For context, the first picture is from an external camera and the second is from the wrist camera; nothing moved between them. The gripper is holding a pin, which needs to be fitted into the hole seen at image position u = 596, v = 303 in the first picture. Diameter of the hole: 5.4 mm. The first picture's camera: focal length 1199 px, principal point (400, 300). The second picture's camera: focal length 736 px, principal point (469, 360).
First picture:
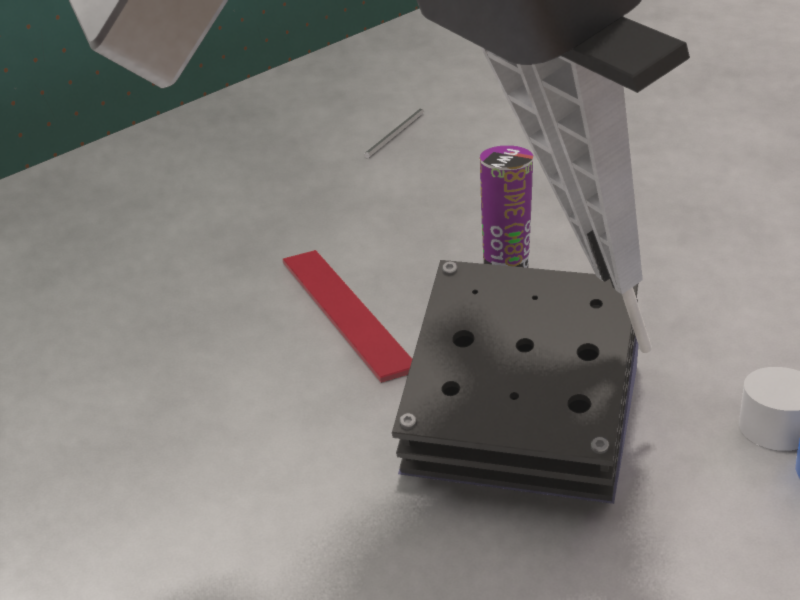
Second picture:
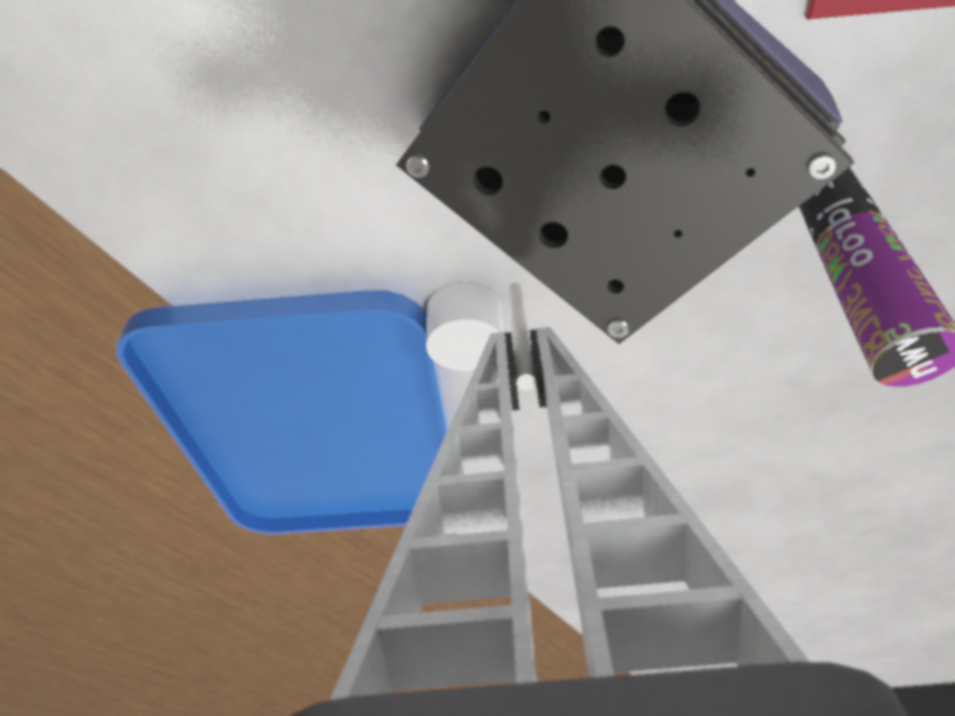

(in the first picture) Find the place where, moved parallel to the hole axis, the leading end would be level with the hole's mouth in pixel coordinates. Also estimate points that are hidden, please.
(646, 351)

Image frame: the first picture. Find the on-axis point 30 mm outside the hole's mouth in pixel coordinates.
(596, 254)

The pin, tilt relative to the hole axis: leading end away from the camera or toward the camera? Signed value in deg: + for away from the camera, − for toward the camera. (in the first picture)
-7

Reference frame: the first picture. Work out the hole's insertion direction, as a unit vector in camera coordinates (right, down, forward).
[0.12, 0.65, 0.75]

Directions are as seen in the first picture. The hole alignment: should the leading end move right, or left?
left

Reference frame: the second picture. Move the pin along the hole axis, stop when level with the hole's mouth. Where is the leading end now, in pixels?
(515, 286)

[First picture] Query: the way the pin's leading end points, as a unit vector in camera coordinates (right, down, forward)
[0.35, 0.72, 0.61]

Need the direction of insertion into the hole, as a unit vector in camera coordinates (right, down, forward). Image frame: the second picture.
[0.23, -0.61, 0.75]

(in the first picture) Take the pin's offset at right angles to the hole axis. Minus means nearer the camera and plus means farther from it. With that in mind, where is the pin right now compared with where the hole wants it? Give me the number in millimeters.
-24.0 mm

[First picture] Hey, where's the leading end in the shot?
(646, 348)

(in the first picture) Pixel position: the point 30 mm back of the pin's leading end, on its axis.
(628, 294)

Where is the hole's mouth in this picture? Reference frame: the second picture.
(615, 286)

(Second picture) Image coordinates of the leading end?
(514, 289)

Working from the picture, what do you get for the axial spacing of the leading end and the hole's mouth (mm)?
1.7 mm

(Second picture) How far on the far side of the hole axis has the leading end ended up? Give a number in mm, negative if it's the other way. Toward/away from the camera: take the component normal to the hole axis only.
8.7

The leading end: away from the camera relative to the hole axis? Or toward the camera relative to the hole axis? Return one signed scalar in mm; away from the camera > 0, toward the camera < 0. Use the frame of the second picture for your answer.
8.7
